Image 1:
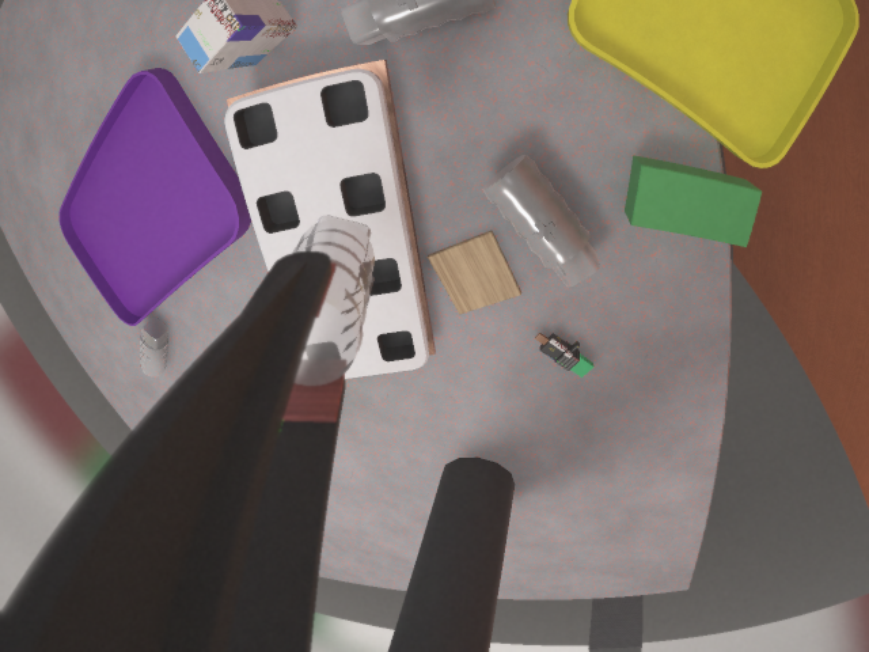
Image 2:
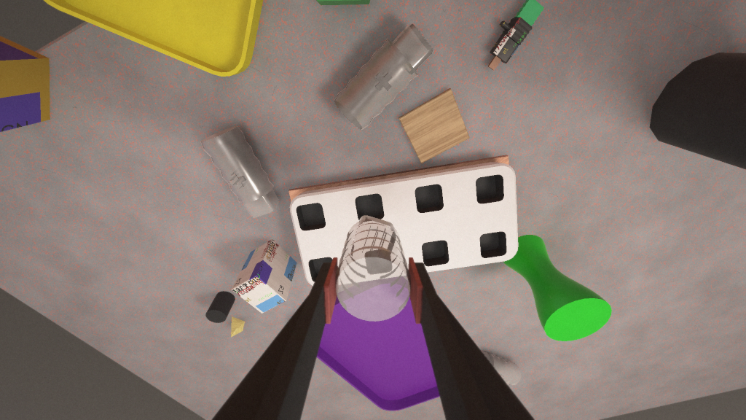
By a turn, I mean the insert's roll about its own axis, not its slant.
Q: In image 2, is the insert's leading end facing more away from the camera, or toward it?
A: away

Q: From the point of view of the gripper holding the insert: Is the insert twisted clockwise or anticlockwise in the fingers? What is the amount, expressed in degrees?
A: 17° clockwise

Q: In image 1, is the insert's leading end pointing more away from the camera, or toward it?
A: away
